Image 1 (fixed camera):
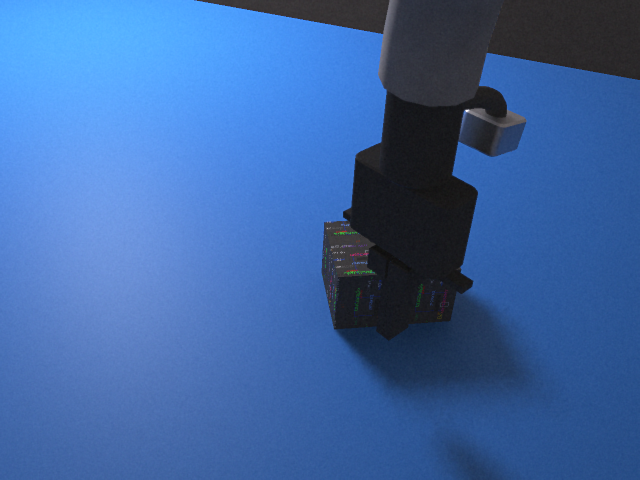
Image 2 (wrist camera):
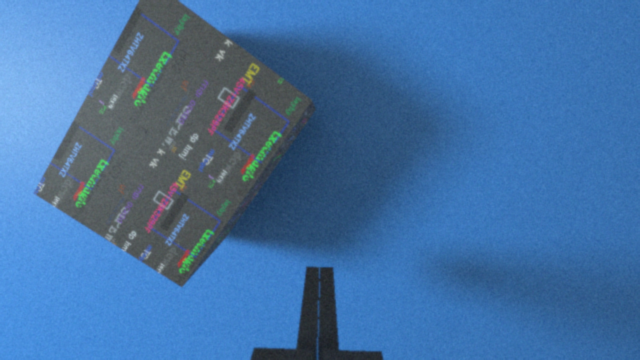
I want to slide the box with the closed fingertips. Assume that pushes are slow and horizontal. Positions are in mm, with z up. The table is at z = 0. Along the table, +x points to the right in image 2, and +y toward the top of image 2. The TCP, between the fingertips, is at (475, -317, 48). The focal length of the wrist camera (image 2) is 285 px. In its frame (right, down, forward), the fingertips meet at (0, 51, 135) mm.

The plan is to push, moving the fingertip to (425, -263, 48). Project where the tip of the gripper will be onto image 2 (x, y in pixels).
(205, 174)

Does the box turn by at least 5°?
No.
